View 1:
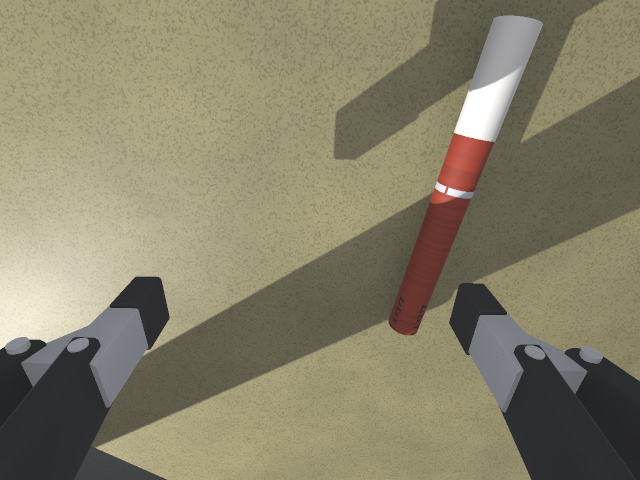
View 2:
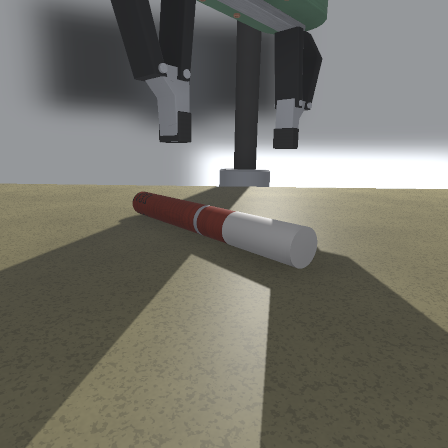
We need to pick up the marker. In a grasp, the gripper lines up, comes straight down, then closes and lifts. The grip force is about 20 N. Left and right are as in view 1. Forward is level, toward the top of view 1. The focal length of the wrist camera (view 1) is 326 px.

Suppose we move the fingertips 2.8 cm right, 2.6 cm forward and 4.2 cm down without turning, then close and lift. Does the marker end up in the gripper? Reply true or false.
true
